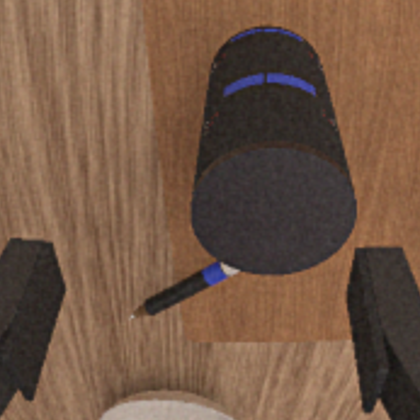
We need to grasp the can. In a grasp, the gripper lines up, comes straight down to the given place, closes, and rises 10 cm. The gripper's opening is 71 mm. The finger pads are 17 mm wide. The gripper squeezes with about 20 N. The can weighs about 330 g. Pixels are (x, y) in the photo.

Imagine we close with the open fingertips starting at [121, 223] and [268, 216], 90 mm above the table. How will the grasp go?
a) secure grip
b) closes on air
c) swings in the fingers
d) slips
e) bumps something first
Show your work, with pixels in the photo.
Way in: a finger hits the can at [270, 251].
Answer: e
